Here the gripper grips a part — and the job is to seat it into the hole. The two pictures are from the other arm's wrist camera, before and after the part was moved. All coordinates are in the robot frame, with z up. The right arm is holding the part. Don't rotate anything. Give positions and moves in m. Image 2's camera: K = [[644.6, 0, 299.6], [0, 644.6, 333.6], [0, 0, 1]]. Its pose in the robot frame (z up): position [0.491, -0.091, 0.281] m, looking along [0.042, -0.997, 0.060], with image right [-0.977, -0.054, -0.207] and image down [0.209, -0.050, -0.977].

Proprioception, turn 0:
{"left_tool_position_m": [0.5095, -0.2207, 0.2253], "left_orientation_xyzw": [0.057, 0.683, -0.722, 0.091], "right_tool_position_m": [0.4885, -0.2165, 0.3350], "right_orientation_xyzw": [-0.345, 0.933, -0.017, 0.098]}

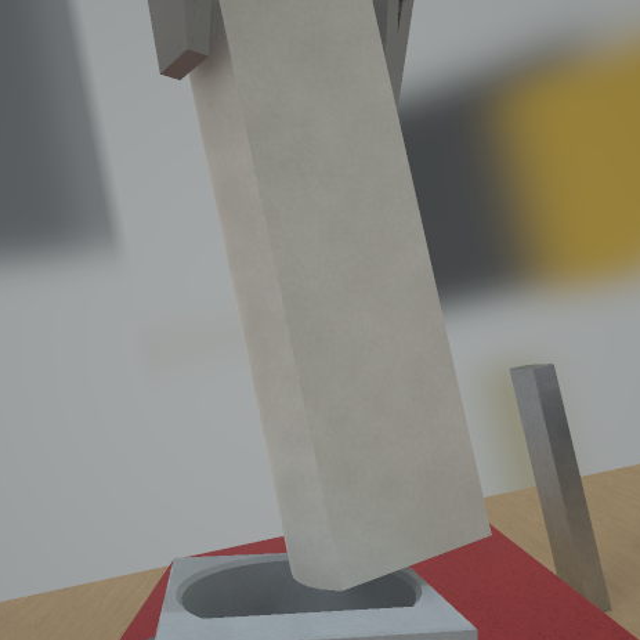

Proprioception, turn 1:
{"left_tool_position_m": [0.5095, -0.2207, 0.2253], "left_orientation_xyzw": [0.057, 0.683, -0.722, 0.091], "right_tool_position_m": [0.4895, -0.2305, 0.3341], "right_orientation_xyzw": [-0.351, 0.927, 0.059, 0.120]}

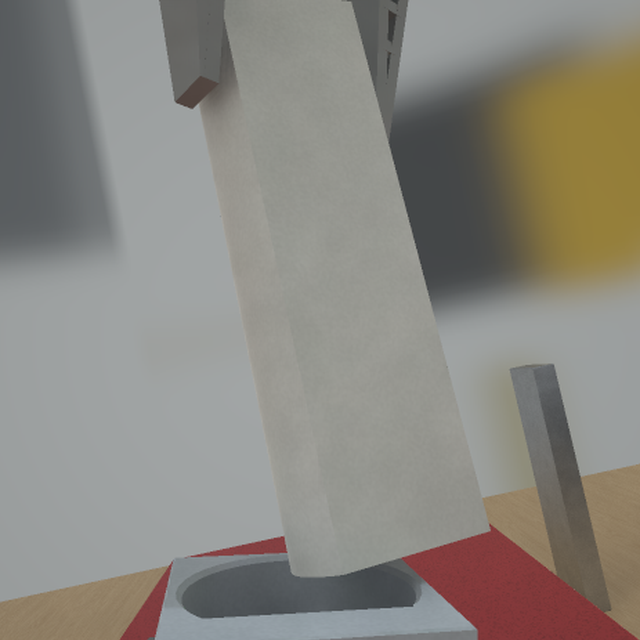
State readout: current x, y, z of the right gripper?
[0.4895, -0.2305, 0.3341]
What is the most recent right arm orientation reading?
[-0.351, 0.927, 0.059, 0.120]
